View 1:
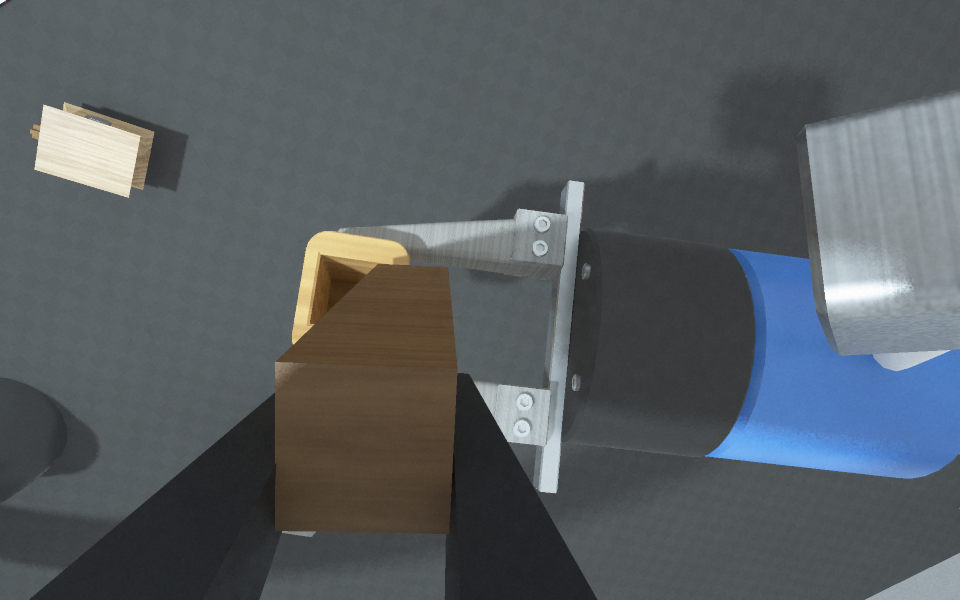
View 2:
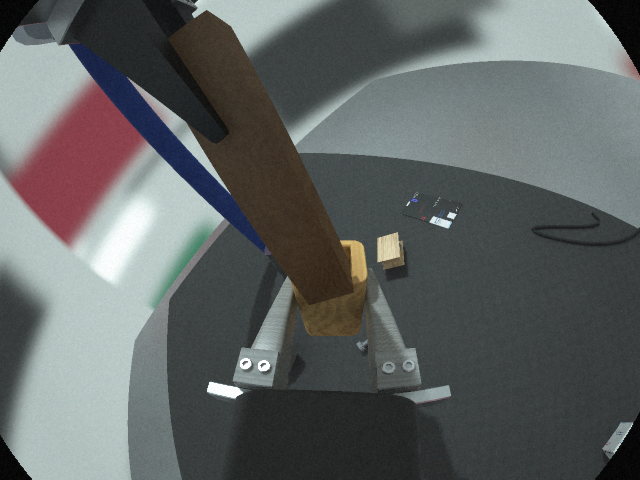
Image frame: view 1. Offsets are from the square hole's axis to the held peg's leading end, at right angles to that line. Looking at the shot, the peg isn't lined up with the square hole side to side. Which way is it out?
Right

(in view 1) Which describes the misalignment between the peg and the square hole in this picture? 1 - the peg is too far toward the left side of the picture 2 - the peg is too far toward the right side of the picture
2

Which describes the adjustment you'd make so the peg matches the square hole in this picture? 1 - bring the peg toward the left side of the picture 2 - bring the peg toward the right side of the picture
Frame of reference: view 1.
1

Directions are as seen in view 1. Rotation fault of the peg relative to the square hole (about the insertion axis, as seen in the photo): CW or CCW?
CCW

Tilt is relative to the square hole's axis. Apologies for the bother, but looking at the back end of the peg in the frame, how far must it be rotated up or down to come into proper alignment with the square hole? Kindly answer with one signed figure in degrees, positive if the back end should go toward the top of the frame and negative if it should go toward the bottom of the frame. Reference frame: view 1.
+17°

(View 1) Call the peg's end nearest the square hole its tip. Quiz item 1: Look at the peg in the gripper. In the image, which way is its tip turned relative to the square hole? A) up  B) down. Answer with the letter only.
A

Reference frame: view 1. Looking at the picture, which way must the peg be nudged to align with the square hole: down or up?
Up

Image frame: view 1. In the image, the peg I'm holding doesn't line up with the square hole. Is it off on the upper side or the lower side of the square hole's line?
lower

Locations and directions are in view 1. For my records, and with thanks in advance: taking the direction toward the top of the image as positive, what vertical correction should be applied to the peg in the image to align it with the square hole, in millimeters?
+2.3 mm

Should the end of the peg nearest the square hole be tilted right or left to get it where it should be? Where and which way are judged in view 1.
left

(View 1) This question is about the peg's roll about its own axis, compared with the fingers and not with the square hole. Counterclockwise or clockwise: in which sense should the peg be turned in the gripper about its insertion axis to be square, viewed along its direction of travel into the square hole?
Clockwise

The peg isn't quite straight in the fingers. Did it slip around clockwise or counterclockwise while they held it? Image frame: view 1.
It slipped around counterclockwise, 3 degrees.
